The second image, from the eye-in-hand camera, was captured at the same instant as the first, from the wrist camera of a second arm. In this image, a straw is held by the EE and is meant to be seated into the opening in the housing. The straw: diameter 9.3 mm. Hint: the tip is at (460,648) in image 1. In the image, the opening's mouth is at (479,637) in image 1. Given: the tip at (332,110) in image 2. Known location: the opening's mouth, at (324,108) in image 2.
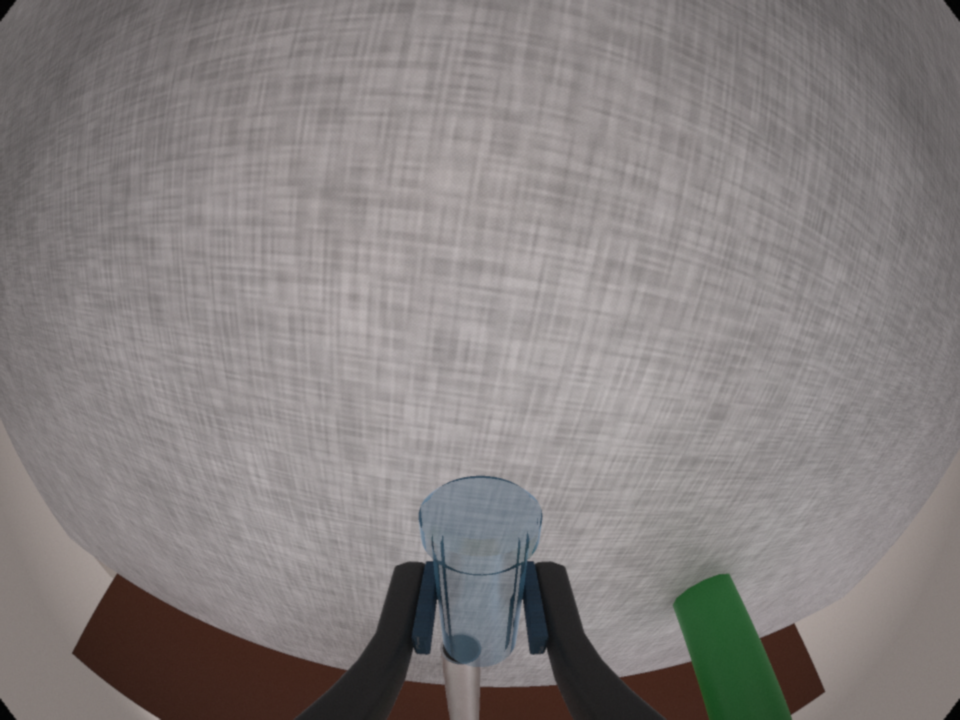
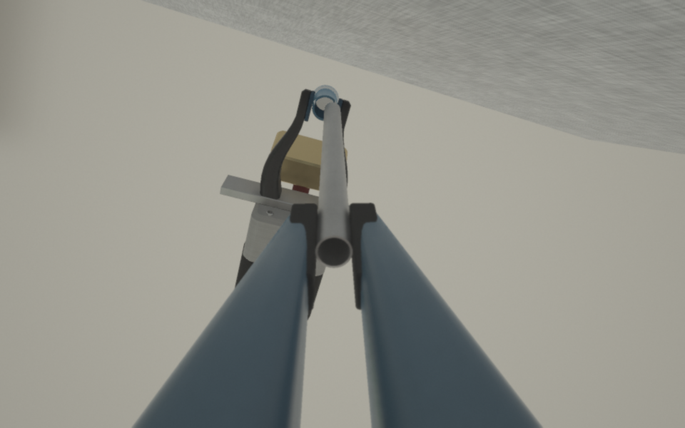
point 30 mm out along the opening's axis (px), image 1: (479,687)
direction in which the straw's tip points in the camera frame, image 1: [0.01, -0.97, -0.24]
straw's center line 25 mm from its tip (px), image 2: (332,120)
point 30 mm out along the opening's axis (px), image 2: (324,117)
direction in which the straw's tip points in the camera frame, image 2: [-0.03, -0.40, 0.91]
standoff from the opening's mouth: 8 mm
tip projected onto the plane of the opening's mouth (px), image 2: (332,108)
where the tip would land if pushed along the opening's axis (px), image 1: (459,632)
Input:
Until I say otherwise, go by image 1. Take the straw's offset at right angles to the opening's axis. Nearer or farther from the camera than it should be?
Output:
farther
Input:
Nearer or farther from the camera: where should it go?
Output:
nearer
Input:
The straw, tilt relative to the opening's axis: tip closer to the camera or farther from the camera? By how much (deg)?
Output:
2° farther
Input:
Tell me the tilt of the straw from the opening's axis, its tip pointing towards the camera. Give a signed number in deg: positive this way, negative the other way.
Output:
-2
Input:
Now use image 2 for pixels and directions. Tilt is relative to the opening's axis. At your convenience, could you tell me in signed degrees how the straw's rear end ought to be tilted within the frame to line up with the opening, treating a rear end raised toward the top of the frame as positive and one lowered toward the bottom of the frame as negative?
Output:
+2°
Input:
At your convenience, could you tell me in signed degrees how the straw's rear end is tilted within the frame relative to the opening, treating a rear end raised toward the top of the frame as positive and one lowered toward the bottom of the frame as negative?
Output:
-2°
